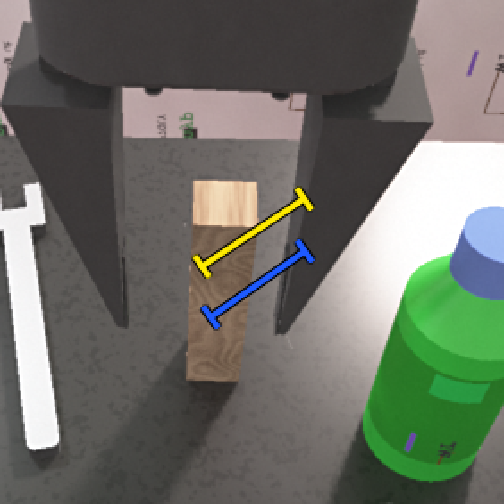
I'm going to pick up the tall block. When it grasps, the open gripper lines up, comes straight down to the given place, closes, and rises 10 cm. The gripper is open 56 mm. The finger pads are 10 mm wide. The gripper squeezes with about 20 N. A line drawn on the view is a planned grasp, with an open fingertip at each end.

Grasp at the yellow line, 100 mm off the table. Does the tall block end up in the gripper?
No.
